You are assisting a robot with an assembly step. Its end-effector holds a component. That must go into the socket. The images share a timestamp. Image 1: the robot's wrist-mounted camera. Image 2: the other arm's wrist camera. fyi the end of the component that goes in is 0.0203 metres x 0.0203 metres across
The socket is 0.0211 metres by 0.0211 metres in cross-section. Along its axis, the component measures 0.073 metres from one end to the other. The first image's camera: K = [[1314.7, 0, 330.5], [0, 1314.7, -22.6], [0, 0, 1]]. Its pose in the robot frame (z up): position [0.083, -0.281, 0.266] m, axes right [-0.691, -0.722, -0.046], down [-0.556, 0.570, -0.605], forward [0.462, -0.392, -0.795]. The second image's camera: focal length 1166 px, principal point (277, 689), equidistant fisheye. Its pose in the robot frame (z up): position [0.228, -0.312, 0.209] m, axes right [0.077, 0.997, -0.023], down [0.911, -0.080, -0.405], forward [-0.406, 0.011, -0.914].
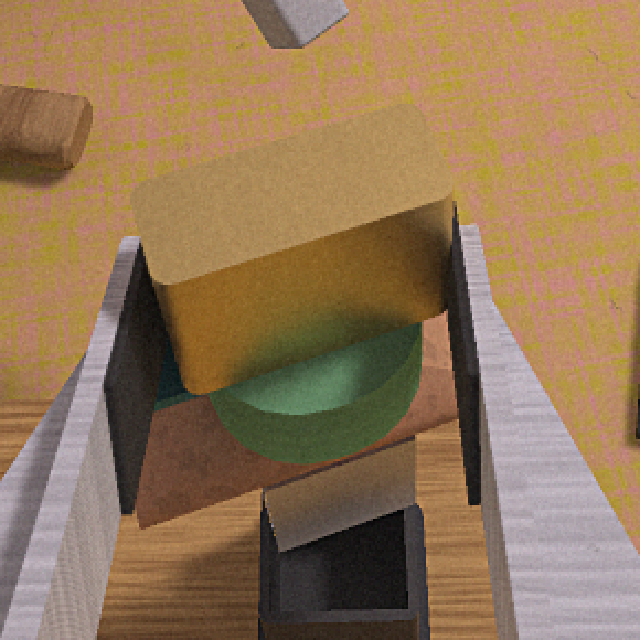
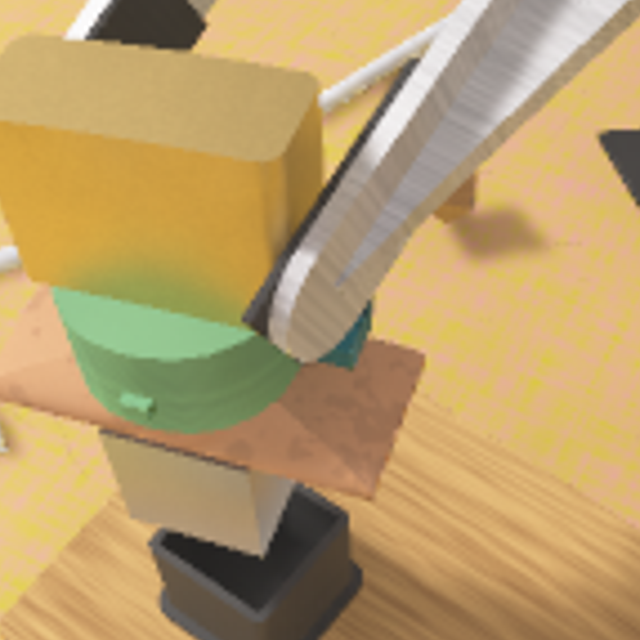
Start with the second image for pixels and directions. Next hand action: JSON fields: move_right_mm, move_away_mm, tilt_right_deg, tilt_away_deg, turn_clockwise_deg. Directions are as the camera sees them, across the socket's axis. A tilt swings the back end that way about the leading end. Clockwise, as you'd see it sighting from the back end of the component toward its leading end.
{"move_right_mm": 2.3, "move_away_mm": 2.8, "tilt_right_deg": 0, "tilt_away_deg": 0, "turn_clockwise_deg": 18}
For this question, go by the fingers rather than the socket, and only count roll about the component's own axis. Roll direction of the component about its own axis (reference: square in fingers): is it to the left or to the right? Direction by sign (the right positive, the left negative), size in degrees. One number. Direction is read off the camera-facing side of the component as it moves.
18
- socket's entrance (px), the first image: (337, 538)
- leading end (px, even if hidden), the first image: (326, 463)
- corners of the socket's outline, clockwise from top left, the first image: (271, 473), (401, 469), (408, 608), (269, 612)
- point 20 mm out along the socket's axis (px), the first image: (331, 490)
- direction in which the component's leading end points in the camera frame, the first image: [0.05, 0.67, 0.74]
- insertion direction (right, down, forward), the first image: [0.05, 0.67, 0.74]
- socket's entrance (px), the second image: (248, 530)
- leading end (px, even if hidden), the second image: (223, 481)
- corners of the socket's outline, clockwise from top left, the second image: (239, 453), (340, 517), (258, 613), (157, 543)
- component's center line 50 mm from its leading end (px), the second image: (171, 250)
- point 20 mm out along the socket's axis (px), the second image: (235, 466)
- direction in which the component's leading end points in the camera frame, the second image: [0.07, 0.35, 0.94]
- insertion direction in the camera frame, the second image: [0.07, 0.35, 0.94]
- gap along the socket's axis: 21.2 mm
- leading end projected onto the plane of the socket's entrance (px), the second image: (238, 548)
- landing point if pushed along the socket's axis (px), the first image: (333, 515)
